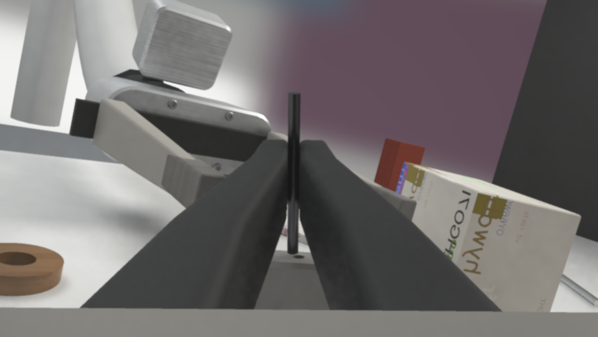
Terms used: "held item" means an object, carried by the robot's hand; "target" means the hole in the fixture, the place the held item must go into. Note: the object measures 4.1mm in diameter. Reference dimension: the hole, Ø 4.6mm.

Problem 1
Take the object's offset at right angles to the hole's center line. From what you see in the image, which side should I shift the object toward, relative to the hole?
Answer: The right
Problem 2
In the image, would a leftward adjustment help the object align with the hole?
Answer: No
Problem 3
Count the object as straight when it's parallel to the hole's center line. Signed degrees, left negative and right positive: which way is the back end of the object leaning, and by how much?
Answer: -1.5°
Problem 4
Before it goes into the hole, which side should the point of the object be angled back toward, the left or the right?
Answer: It should be angled back toward the left.
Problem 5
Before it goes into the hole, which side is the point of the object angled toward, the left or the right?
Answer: It's angled toward the right.
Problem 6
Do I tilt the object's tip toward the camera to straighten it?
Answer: Yes.
